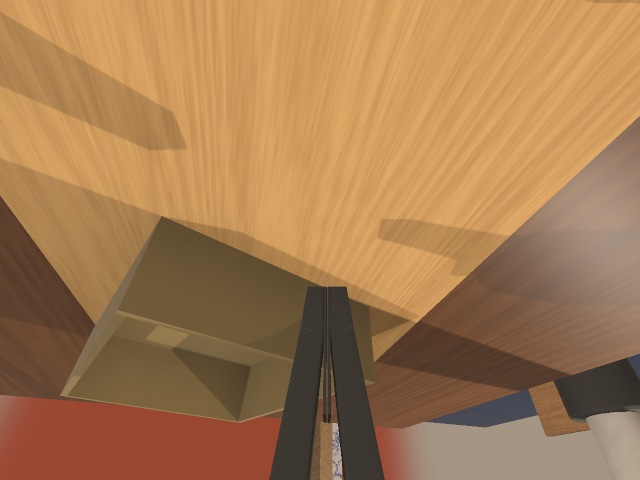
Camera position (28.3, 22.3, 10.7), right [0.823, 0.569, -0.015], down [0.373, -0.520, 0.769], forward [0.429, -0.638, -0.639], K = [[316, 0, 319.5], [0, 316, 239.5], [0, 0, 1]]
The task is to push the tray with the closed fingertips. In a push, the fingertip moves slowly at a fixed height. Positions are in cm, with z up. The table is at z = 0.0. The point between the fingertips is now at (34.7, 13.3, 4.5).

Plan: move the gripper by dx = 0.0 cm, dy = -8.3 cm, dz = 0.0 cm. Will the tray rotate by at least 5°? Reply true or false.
false
